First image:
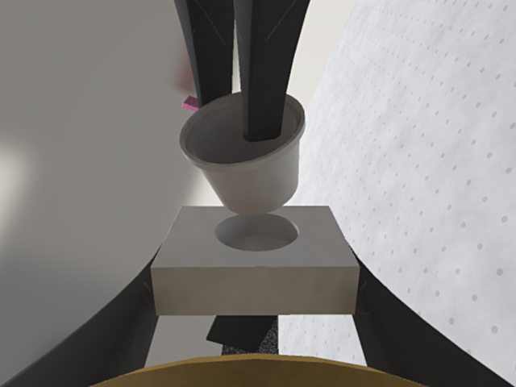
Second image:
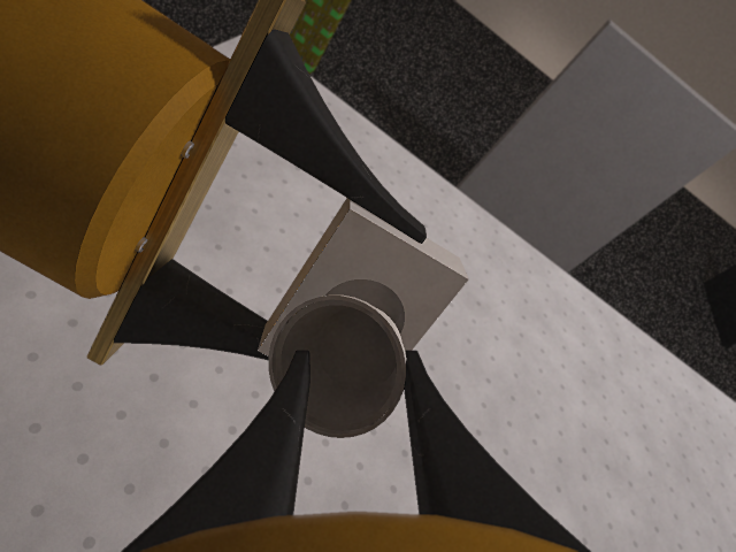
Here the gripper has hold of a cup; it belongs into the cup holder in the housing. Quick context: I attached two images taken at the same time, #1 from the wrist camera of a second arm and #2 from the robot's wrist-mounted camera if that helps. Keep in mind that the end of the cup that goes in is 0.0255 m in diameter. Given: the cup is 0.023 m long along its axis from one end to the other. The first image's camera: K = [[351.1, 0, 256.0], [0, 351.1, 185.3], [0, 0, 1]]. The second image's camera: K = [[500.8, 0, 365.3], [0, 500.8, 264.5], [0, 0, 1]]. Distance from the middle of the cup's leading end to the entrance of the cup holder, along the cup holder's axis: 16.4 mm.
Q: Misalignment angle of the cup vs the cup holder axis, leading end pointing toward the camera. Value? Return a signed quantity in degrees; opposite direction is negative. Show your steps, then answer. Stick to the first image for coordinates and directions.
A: If it were straight, the cup would be seen about 71° from end-on
It's seen about 47° from end-on
Its back end leans 71 - 47 = 24° toward the camera, so its leading end points away from the camera
Final answer: -24

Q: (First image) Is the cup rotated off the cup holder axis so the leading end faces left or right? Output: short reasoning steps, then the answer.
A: Leading end at x=257, y=184
20 mm back along its center line: x=243, y=132
If it were straight, that would be at x=257, y=119
The difference has a component of 13.8 px left
At about 3.55 px/mm, that's 13.8 / 3.55 = 3.9 mm
Its back end leans asin(3.9 / 20) = 11° that way, so its leading end points right
Final answer: right

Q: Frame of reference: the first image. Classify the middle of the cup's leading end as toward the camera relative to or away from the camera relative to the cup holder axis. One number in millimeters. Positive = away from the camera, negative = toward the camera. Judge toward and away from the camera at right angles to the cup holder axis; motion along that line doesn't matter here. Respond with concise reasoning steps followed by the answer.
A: The first image: leading end at x=257, y=184, cup holder at x=256, y=230
The second image: leading end at x=358, y=348, cup holder at x=361, y=318
Let g be the gap along the axis, d the offset away from the first image's camera, and s the offset to the right in the first image
s ≈ 0.3 mm
In the first image it looks 14.2 mm out along the axis: 0.89 g + 0.45 d = 14.2
In the second image it looks -0.9 mm across the axis (right is positive): 0.84 d - 0.55 s = -0.9
Solving: g = 16.4 mm, d = -0.9 mm
Final answer: -0.9
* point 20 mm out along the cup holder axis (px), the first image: x=256, y=172
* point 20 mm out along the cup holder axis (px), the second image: x=361, y=356
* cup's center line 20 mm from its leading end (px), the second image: x=338, y=364
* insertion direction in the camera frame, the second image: [-0.01, -0.43, 0.90]
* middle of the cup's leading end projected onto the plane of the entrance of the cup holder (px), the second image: x=358, y=318
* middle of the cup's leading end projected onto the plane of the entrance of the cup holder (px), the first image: x=257, y=231
